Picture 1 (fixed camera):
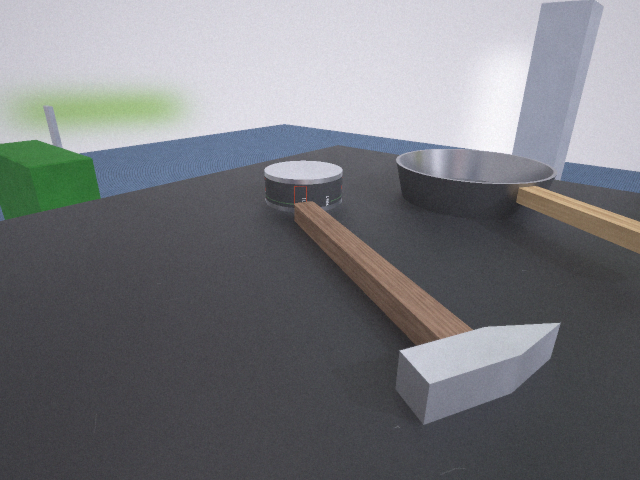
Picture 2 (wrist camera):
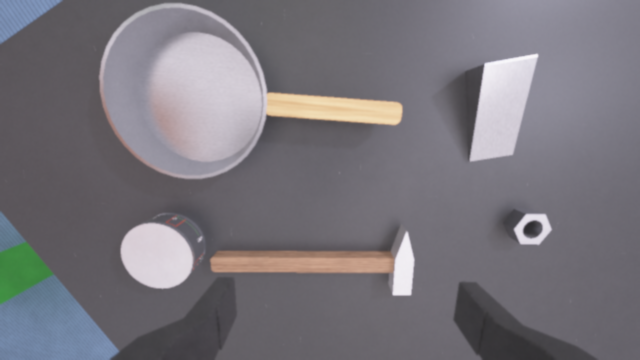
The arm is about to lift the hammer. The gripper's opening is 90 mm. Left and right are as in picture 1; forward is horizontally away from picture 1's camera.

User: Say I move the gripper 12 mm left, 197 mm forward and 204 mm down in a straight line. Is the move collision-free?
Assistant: No.
